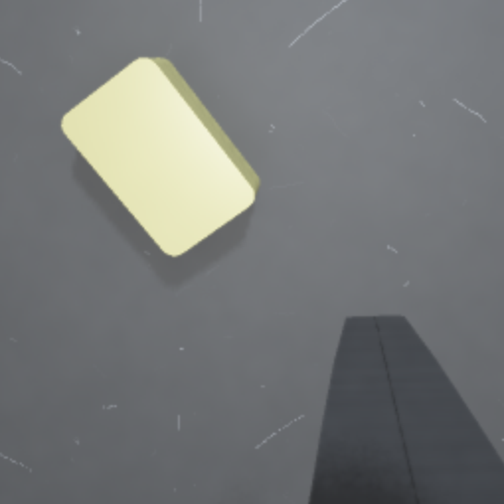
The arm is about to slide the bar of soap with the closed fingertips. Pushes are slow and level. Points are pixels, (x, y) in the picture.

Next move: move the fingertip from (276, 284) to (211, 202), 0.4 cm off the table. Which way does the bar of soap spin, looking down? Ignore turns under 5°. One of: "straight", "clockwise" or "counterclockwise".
straight
